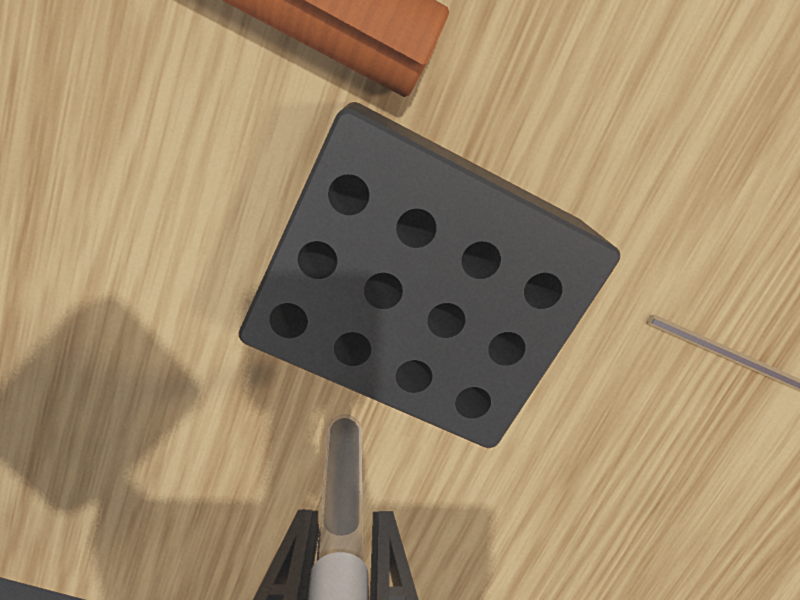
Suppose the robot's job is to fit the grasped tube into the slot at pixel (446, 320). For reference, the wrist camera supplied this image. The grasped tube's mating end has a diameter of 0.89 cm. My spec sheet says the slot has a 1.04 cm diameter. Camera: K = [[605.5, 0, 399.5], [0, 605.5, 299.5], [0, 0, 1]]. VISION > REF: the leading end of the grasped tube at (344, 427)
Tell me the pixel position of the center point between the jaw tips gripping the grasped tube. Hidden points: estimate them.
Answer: (345, 522)

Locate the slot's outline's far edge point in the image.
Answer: (446, 338)

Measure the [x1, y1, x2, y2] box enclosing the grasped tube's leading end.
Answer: [329, 414, 359, 440]

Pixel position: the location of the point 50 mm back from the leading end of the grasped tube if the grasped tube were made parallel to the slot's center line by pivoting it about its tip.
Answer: (326, 573)

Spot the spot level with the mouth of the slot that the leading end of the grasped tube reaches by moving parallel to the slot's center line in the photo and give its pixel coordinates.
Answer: (347, 404)

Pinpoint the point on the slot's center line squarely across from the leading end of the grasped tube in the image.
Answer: (450, 338)

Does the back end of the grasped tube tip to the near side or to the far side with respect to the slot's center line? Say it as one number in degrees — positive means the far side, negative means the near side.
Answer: -2.2

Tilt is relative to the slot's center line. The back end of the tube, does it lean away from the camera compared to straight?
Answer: No

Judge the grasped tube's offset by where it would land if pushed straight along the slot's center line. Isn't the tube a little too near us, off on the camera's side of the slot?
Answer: No

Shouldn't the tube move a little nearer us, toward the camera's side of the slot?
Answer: Yes

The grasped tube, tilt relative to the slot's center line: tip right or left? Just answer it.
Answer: left

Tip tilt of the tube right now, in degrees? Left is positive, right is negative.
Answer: +2.9°
